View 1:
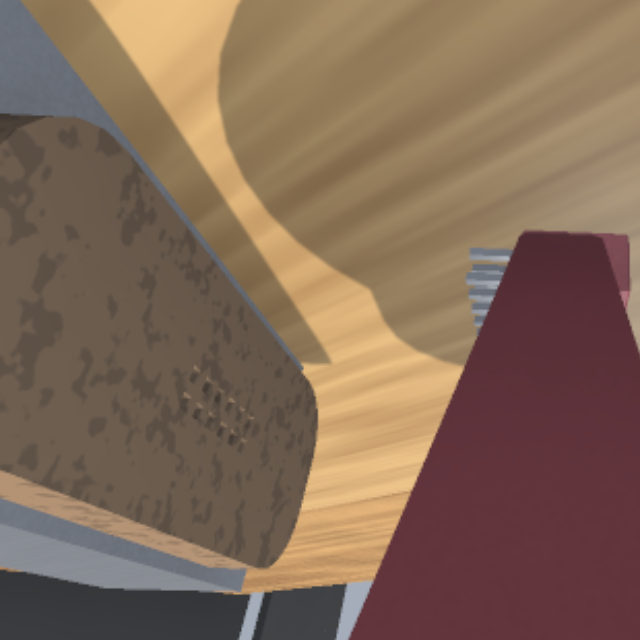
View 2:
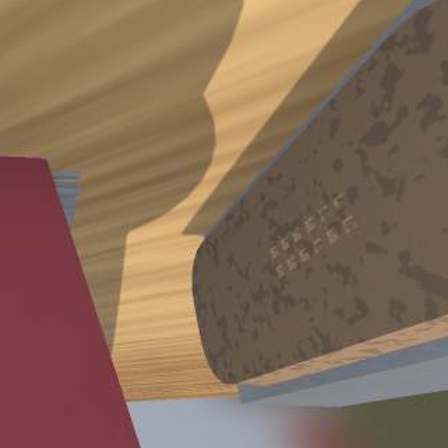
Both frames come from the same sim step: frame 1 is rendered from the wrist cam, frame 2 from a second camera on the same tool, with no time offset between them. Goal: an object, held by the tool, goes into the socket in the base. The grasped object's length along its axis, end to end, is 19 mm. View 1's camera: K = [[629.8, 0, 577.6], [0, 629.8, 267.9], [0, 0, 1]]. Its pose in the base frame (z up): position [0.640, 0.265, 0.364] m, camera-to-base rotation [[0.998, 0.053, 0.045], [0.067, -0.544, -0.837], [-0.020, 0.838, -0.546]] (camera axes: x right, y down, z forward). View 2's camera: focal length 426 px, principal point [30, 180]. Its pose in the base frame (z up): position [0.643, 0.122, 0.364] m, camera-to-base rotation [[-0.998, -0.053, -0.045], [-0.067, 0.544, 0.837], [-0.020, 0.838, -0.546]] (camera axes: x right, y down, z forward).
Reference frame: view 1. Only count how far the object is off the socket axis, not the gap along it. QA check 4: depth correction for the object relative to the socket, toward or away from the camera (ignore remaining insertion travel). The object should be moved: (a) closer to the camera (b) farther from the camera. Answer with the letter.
b
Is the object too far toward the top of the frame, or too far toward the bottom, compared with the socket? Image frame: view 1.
Too far toward the top
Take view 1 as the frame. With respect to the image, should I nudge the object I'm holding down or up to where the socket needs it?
down
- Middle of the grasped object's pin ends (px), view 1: [475, 302]
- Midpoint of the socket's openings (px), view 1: [220, 413]
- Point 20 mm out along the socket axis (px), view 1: [368, 418]
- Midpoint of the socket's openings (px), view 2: [307, 240]
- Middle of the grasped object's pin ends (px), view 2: [73, 208]
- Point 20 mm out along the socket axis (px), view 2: [180, 235]
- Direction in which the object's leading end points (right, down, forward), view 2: [1.00, 0.04, 0.03]
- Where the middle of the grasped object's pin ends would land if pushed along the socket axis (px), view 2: [248, 215]
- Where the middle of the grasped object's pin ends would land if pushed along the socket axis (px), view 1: [206, 291]
